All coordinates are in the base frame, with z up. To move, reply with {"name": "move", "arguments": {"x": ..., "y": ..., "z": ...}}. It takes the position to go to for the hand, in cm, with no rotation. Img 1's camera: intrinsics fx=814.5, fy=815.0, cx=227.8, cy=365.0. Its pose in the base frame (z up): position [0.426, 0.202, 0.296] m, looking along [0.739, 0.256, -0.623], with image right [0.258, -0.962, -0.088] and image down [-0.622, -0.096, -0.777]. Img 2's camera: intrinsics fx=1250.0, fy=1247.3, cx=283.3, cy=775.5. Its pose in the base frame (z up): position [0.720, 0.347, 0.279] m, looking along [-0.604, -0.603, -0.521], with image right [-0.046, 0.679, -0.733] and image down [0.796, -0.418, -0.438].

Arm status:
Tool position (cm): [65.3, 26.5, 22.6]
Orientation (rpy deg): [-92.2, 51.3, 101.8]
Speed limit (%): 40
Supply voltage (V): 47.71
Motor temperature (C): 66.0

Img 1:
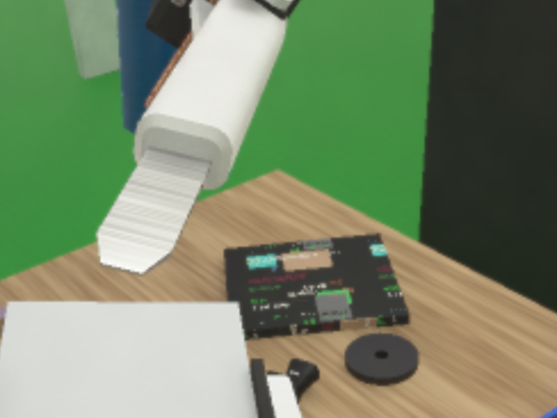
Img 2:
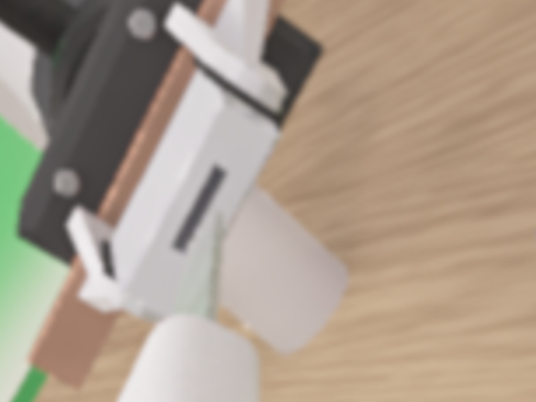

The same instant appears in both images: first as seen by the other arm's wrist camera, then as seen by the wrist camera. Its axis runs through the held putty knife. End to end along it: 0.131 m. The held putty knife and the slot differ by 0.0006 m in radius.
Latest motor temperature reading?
66.0 C
